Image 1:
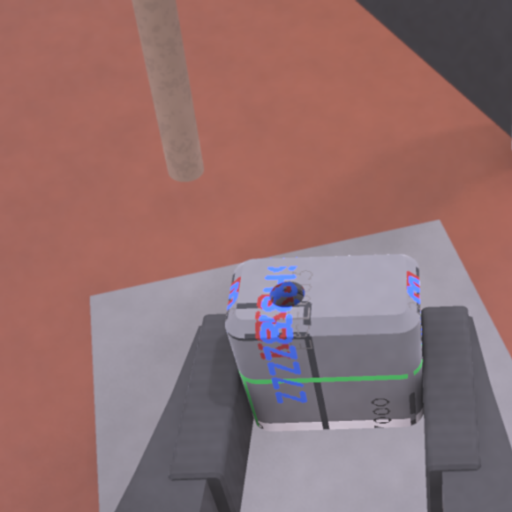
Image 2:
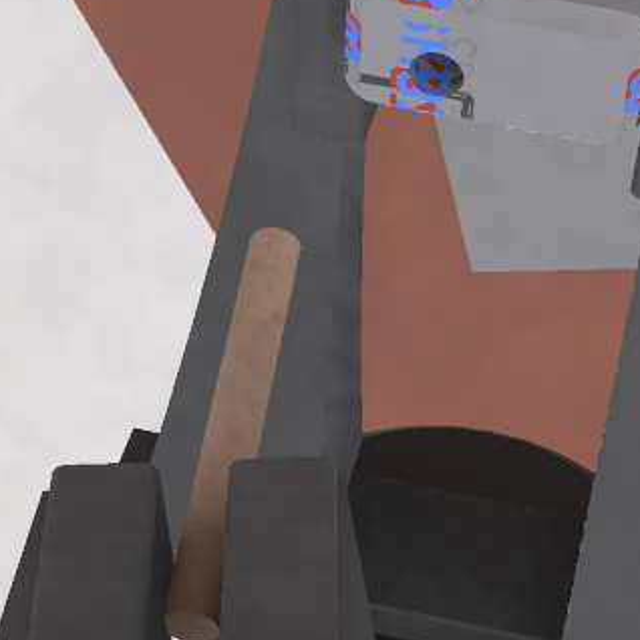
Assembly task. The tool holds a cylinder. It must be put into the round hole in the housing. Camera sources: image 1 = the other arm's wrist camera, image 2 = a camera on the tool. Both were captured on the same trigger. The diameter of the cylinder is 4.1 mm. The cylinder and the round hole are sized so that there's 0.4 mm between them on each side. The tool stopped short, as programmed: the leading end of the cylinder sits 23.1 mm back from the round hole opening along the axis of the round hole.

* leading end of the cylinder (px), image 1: [186, 170]
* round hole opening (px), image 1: [287, 294]
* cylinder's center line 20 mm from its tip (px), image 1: [157, 17]
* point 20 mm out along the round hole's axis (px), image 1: [263, 184]
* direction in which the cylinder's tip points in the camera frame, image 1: [-0.07, 0.64, 0.77]
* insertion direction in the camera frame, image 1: [0.02, 0.65, 0.76]
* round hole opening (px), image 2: [436, 74]
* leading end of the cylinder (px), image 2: [275, 245]
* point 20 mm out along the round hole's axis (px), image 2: [386, 232]
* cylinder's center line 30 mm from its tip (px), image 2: [208, 546]
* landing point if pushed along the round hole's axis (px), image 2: [341, 63]
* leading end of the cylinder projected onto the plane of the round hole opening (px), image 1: [225, 299]
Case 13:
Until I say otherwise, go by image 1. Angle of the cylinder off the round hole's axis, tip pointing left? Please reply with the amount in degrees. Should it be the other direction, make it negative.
5
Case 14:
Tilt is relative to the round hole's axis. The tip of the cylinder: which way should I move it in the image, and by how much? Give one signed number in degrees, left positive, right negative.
-5°
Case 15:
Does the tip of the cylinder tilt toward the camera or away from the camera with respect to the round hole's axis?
away
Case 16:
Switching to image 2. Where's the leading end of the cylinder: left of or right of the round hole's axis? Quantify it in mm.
left, 8.3 mm
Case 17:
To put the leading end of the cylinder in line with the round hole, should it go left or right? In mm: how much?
right, 8.3 mm
